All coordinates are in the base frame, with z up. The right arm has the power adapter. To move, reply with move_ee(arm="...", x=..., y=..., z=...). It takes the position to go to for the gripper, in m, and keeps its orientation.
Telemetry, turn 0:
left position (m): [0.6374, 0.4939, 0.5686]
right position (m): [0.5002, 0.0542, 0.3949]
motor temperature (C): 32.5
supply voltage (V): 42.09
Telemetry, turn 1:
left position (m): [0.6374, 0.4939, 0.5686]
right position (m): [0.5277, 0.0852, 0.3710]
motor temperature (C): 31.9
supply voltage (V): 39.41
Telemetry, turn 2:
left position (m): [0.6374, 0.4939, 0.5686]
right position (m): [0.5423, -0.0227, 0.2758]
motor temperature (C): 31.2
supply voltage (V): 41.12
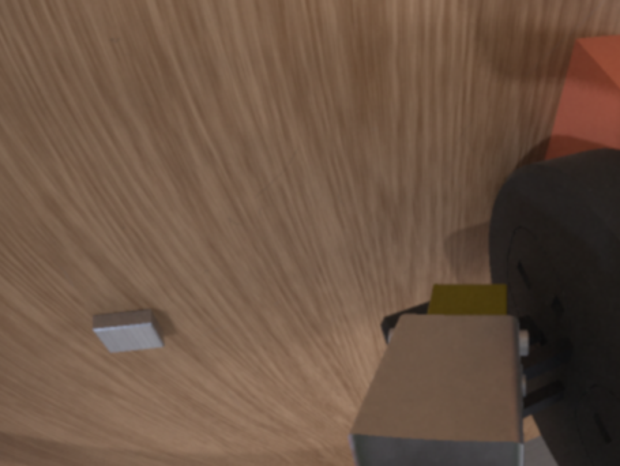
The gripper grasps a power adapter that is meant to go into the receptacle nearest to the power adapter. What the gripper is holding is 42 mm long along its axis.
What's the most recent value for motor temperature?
31.2 C
